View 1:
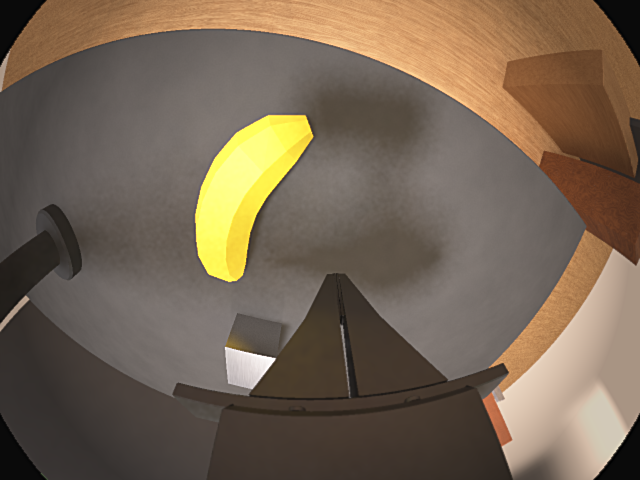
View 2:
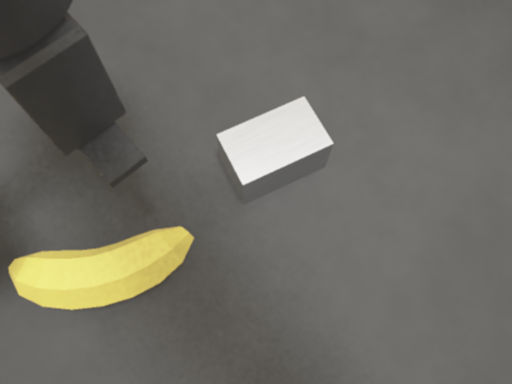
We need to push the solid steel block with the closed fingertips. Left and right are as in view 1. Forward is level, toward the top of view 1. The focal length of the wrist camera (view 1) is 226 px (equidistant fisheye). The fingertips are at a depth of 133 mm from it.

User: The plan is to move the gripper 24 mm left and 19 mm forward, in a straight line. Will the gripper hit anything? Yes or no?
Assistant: No

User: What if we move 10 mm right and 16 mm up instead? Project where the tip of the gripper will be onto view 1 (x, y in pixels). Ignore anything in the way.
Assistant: [355, 293]

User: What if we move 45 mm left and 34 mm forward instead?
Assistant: [253, 226]
